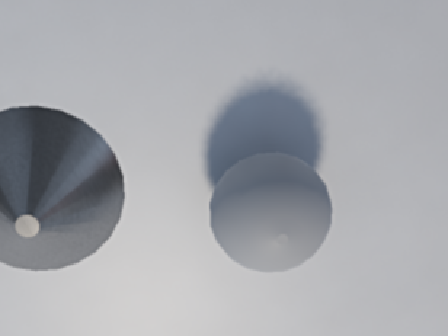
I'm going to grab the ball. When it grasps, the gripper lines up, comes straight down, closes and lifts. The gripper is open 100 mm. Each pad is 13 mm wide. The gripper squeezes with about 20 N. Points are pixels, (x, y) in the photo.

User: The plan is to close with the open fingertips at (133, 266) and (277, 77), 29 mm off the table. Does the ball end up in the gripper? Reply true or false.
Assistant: false
